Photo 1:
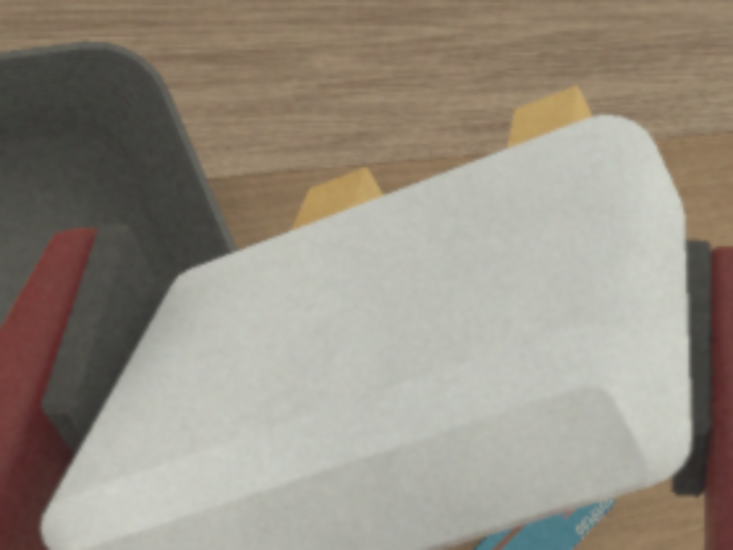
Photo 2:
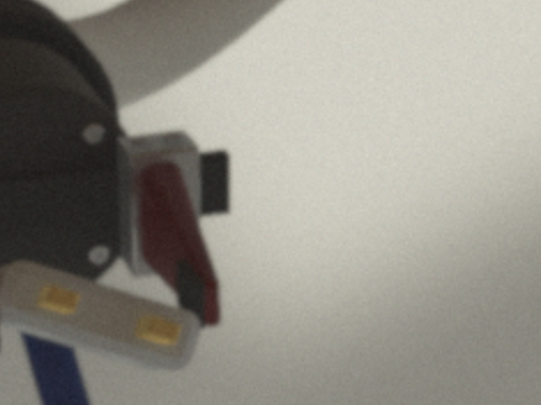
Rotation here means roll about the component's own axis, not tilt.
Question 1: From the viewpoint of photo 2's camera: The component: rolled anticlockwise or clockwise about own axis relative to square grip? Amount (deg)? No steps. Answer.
clockwise, 23.9 degrees
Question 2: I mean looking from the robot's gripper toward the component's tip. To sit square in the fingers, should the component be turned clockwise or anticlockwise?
clockwise
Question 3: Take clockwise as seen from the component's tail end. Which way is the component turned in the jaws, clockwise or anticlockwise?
anticlockwise
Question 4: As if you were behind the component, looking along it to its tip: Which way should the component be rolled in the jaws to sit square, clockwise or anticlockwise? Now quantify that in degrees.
clockwise, 23.9 degrees
